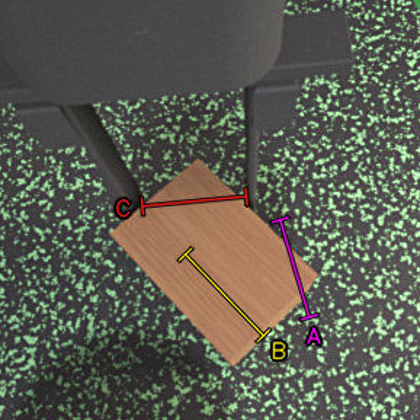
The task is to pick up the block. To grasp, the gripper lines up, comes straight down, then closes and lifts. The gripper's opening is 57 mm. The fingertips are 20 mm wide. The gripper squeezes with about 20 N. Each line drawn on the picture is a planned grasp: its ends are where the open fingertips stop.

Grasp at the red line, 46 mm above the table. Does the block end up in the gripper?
No.
